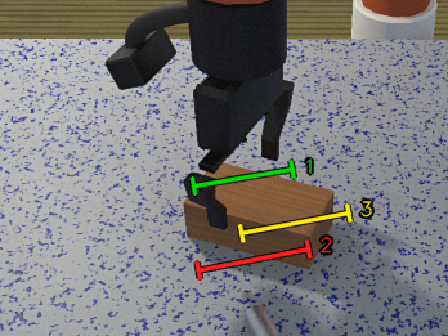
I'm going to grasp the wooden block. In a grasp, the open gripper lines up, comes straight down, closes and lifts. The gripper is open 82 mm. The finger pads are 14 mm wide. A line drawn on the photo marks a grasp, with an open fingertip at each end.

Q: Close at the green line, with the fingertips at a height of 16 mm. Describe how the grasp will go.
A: A finger catches its edge, and pushes it aside.
